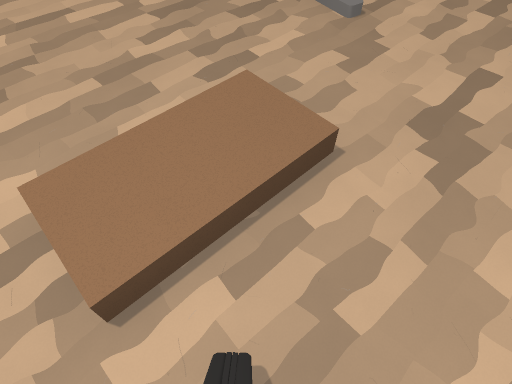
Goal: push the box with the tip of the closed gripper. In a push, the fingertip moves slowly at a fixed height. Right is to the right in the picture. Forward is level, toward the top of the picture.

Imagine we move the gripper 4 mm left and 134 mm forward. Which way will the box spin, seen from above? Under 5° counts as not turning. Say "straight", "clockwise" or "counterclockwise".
counterclockwise
